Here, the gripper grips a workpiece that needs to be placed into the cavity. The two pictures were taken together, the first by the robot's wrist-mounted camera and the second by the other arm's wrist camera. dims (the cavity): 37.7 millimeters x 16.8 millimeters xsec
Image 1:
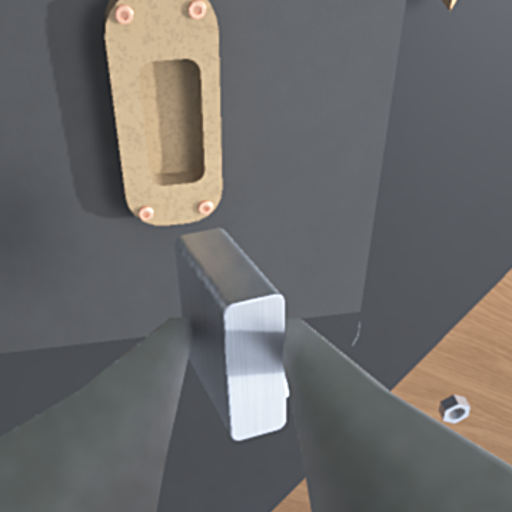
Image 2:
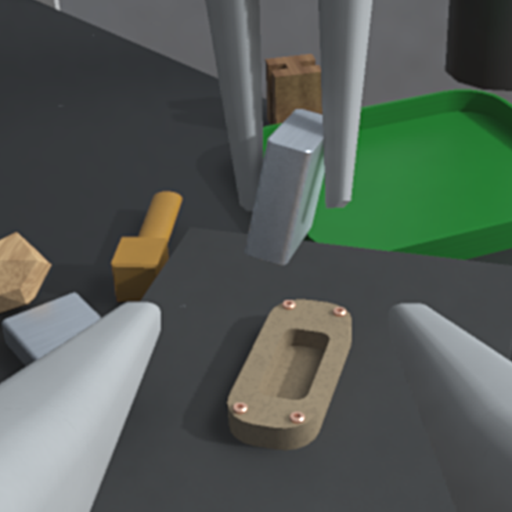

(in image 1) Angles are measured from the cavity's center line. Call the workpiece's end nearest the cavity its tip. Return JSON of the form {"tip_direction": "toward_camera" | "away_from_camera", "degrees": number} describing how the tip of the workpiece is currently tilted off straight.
{"tip_direction": "away_from_camera", "degrees": 8}
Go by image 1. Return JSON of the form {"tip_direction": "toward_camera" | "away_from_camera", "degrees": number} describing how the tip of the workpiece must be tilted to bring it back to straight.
{"tip_direction": "toward_camera", "degrees": 8}
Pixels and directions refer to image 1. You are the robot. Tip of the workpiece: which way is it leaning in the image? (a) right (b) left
b
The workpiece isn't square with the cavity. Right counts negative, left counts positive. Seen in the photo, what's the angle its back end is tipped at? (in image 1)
-12°
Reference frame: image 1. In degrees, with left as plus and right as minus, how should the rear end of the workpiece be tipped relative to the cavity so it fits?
+12°
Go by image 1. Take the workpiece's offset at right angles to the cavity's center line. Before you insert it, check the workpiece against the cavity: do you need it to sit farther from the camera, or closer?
Closer
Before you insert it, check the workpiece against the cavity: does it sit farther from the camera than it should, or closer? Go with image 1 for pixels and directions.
Farther
